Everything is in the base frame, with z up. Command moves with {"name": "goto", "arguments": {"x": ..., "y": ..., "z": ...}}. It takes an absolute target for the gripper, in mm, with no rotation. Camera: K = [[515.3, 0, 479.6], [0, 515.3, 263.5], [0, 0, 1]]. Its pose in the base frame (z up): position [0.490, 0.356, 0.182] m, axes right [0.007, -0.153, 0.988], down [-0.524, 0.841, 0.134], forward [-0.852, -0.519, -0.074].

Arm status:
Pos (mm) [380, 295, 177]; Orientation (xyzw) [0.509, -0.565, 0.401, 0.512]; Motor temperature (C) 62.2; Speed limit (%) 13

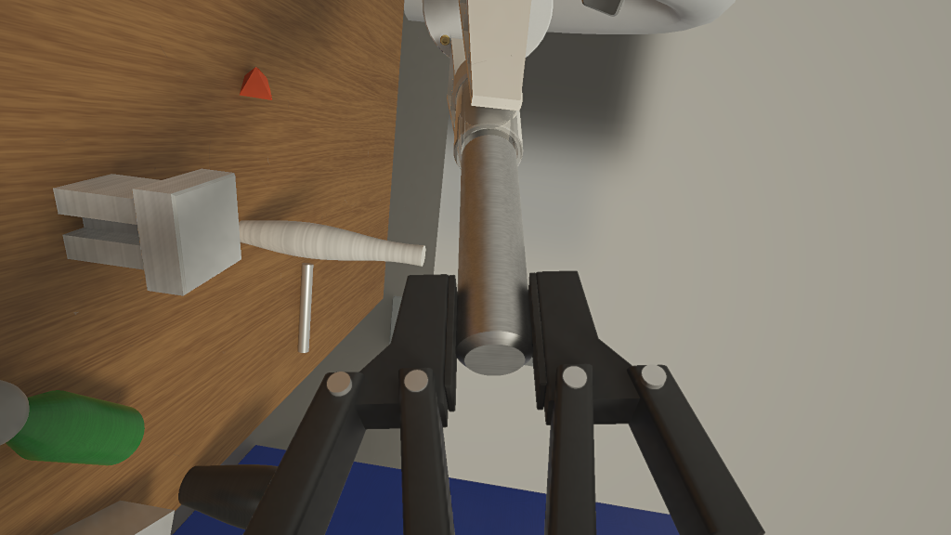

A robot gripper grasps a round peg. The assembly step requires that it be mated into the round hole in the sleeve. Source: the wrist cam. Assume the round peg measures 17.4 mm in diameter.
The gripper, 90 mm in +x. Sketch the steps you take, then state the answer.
Now at [380, 295, 177]
Move by [90, 0, 0]
x: 380 + 90 = 470
y: 295 + 0 = 295
z: 177 + 0 = 177
So: {"name": "goto", "arguments": {"x": 470, "y": 295, "z": 177}}

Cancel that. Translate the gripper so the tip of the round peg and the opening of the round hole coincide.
{"name": "goto", "arguments": {"x": 373, "y": 288, "z": 176}}
